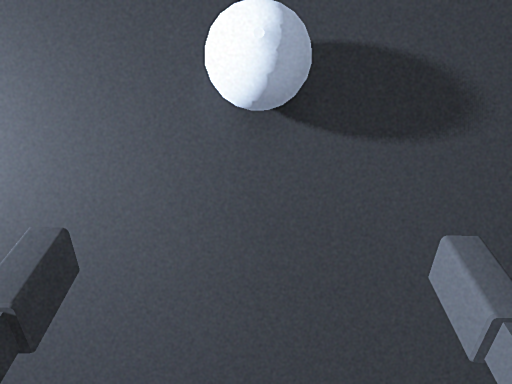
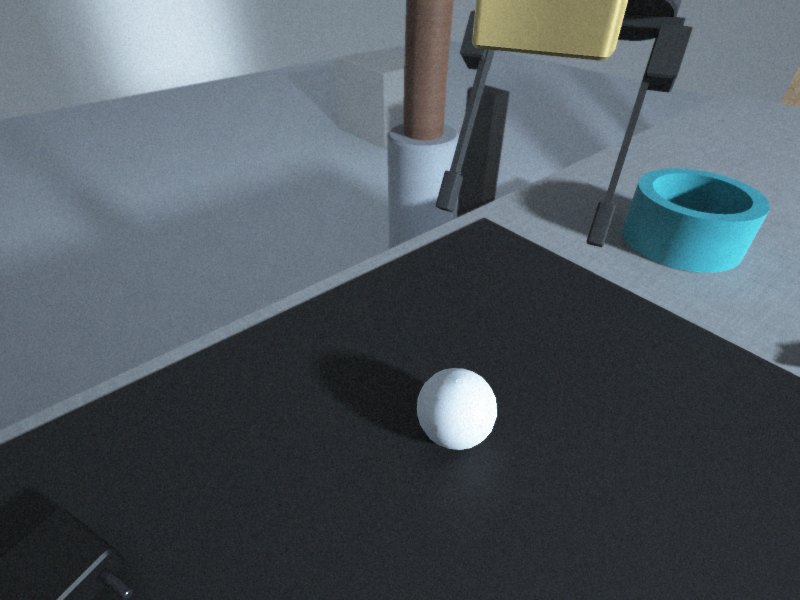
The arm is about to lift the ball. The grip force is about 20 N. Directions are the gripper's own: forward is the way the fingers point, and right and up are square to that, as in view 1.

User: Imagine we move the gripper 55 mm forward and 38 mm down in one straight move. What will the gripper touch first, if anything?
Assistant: Nothing
